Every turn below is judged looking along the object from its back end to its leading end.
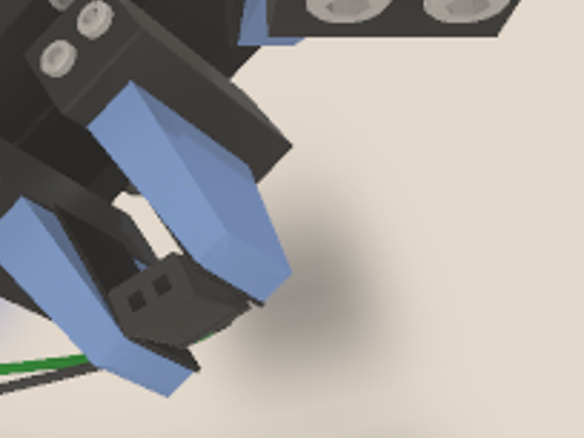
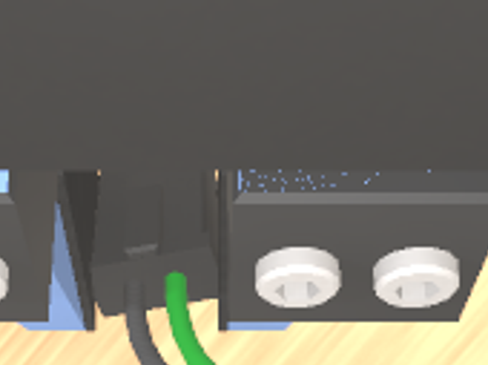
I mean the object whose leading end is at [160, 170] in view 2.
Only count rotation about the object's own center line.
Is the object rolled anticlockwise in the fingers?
yes
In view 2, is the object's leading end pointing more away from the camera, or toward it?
away
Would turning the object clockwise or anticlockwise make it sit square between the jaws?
clockwise
